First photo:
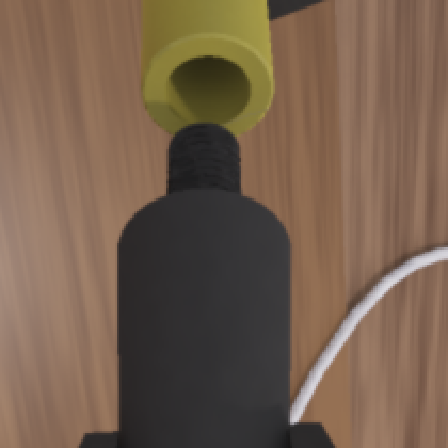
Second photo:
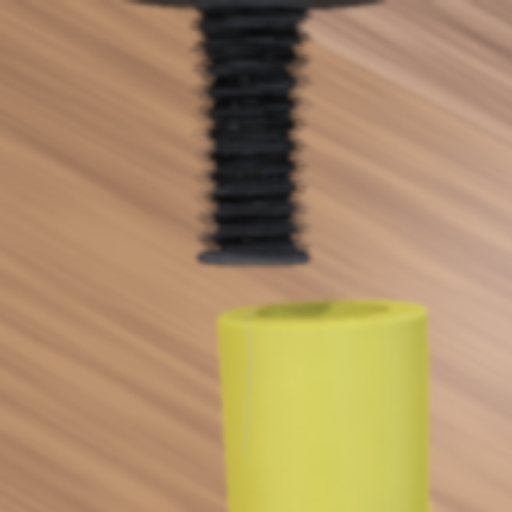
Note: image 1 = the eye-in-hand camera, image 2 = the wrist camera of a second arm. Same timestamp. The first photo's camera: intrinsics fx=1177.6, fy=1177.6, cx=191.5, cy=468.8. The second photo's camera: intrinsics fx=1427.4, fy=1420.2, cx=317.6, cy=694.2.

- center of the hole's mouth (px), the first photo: (207, 92)
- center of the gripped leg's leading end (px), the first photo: (204, 150)
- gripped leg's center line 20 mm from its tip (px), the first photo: (204, 256)
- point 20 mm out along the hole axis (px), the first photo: (212, 200)
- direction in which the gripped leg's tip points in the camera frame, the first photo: [0.00, -0.81, 0.58]
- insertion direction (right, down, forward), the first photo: [-0.02, -0.83, 0.56]
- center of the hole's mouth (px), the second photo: (322, 310)
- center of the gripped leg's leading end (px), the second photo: (253, 262)
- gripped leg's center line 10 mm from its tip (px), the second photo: (252, 134)
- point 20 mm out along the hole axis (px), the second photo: (313, 45)
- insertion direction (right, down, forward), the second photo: [0.04, 0.93, 0.36]
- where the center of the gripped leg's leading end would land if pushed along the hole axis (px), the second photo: (256, 308)
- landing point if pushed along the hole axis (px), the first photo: (203, 131)
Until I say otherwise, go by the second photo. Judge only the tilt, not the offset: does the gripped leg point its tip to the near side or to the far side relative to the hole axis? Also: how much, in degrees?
0 deg
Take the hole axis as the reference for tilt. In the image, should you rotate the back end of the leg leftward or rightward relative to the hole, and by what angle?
Leftward, 2°
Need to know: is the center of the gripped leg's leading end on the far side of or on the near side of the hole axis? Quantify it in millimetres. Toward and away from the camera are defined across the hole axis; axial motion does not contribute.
3.4 mm to the far side
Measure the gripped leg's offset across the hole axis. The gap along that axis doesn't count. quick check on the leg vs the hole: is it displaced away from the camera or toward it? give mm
away from the camera, 3.4 mm
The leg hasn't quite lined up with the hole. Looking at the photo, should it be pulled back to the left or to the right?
It should be pulled back to the right.
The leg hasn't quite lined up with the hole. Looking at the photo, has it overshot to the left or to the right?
It has overshot to the left.
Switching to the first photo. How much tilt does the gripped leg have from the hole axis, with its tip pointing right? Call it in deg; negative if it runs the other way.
+1
